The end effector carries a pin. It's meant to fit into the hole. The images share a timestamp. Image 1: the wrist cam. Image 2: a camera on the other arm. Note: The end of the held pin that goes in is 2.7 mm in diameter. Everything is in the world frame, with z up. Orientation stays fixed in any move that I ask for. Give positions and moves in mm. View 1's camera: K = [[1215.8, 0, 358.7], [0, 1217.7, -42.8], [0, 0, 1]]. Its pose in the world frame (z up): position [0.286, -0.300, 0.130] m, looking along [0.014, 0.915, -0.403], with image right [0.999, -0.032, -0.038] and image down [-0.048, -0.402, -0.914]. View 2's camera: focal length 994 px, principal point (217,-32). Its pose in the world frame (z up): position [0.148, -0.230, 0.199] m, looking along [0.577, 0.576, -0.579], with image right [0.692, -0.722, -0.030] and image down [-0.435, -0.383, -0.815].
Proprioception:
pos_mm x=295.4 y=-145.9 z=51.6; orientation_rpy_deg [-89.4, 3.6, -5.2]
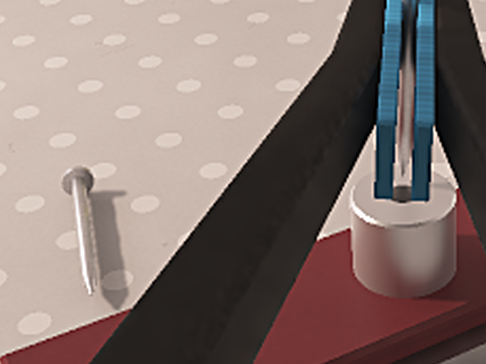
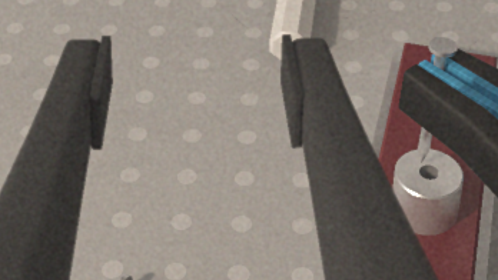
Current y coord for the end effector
-145.9 mm
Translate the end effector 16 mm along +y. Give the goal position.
x=295.4 y=-129.9 z=51.6
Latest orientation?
[-89.4, 3.6, -5.2]
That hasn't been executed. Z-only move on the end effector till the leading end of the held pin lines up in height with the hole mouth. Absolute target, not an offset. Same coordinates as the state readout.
x=295.4 y=-145.9 z=50.1
